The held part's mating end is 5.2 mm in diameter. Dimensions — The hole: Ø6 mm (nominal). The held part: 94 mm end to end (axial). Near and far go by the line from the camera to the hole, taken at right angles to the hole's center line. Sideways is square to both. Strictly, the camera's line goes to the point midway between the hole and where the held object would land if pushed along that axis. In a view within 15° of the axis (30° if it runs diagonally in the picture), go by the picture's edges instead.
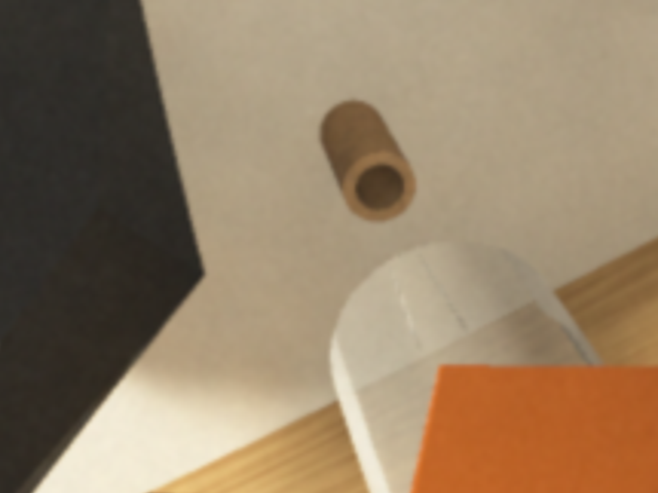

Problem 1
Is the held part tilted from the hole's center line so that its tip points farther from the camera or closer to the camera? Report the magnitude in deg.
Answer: 0 deg
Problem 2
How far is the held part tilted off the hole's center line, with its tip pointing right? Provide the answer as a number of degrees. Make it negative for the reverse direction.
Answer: 0
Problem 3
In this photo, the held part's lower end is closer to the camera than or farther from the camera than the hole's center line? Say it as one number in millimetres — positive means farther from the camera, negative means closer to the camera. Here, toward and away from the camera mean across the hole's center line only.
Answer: +3.9
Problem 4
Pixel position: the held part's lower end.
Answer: x=408, y=268
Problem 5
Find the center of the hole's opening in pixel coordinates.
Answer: x=379, y=187
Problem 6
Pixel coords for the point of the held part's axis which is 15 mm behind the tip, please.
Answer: x=438, y=330
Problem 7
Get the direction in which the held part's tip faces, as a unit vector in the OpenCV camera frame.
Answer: [-0.32, -0.30, 0.90]
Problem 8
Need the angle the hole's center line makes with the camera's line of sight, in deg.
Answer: 24 deg
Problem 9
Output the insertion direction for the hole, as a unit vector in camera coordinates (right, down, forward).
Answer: [-0.32, -0.30, 0.90]
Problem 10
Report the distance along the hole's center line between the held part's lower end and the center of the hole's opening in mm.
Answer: 14.5 mm
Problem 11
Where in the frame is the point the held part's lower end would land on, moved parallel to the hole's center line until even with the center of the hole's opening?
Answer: x=384, y=218
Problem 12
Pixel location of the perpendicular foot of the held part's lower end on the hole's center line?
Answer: x=403, y=235
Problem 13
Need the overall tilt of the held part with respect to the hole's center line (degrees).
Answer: 0 deg
